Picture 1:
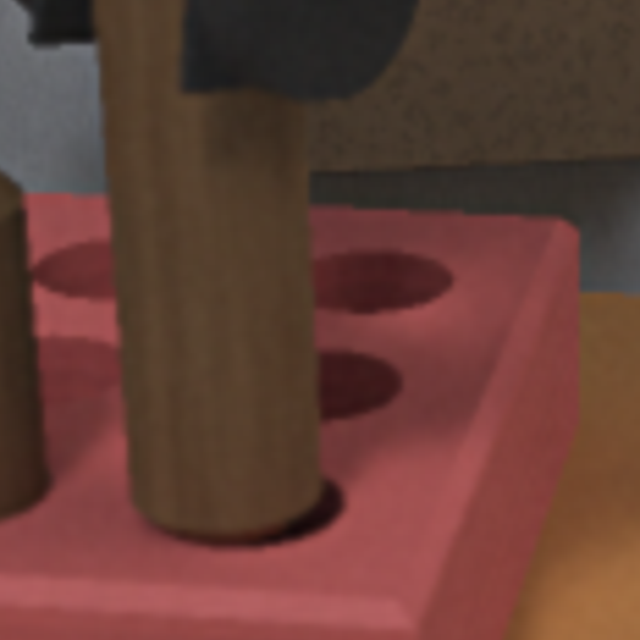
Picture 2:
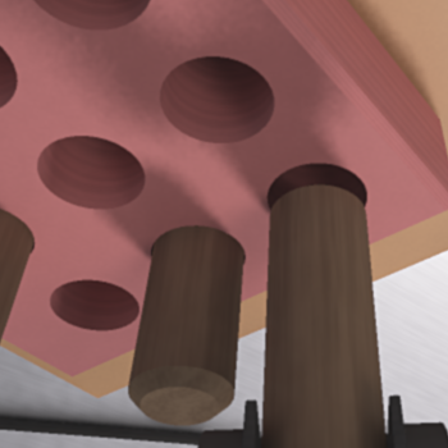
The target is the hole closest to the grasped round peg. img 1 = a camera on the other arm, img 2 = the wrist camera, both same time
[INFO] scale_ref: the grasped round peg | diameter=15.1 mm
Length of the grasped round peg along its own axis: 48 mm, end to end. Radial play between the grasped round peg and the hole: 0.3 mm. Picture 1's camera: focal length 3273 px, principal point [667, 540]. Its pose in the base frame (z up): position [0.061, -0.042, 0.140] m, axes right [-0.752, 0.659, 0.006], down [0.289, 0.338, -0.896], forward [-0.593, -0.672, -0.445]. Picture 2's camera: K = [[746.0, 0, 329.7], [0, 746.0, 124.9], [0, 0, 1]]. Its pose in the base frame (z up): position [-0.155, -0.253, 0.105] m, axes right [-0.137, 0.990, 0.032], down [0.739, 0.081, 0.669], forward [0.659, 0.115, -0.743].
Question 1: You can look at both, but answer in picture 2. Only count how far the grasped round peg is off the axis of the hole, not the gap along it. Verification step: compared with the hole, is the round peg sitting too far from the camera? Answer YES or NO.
YES
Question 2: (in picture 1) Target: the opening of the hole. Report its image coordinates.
[248, 505]
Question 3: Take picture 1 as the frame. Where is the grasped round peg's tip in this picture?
[227, 513]
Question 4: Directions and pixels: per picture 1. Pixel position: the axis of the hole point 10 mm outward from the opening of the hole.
[241, 390]
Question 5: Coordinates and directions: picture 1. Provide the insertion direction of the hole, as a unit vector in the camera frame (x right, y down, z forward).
[-0.01, 0.90, 0.44]
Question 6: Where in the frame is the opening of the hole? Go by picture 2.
[317, 198]
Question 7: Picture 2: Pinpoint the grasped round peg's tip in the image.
[317, 208]
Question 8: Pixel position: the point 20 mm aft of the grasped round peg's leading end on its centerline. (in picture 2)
[320, 317]
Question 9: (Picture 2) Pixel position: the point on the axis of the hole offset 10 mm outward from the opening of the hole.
[318, 249]
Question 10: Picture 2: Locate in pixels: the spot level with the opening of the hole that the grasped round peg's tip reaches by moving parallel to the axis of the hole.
[317, 208]
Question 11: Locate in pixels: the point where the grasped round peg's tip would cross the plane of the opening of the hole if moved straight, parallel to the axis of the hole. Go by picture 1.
[227, 514]
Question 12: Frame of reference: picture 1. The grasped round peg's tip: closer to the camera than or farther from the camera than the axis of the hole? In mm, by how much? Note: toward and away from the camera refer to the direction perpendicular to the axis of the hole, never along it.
1.5 mm closer
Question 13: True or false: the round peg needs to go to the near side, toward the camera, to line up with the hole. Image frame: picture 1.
False
